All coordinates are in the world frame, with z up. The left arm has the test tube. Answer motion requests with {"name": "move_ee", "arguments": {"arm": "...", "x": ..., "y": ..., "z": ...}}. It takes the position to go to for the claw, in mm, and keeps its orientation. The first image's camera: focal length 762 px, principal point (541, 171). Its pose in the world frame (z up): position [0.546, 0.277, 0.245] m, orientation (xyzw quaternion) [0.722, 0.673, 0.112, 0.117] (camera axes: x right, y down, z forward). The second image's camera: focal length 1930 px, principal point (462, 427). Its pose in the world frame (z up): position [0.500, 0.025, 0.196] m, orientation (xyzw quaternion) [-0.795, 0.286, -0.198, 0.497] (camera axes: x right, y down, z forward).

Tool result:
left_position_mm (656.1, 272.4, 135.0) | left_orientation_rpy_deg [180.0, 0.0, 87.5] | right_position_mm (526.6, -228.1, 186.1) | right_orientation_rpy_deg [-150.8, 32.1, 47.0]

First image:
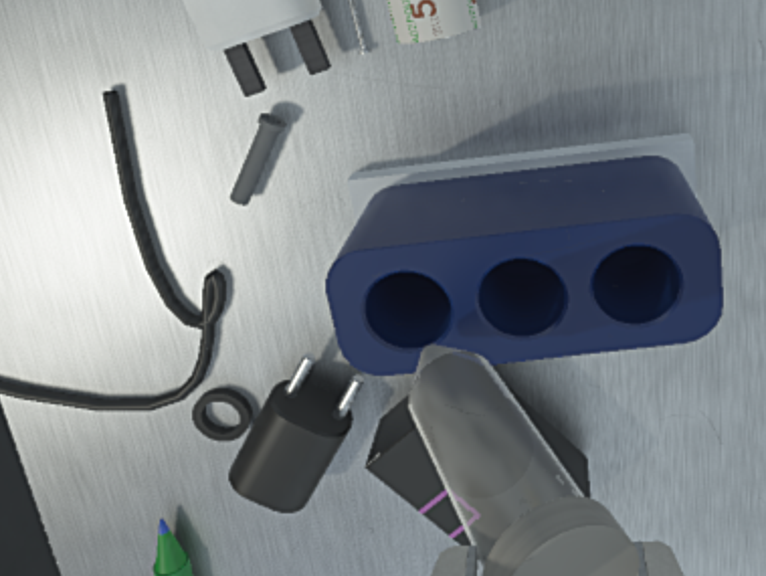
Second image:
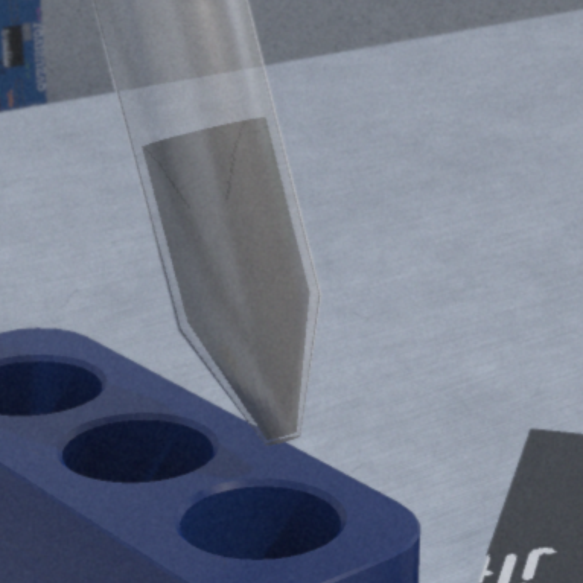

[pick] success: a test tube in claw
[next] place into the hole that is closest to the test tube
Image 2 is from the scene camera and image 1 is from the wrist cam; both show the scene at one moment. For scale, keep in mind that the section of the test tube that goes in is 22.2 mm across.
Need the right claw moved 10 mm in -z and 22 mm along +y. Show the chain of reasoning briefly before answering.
Now at (526.6, -228.1, 186.1)
Move by (0.0, 22.0, -10.0)
x: 526.6 + 0.0 = 526.6
y: -228.1 + 22.0 = -206.1
z: 186.1 - 10.0 = 176.1
Answer: {"name": "move_ee", "arguments": {"arm": "right", "x": 526.6, "y": -206.1, "z": 176.1}}

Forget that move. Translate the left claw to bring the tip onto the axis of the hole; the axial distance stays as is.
{"name": "move_ee", "arguments": {"arm": "left", "x": 647.3, "y": 266.0, "z": 135.0}}
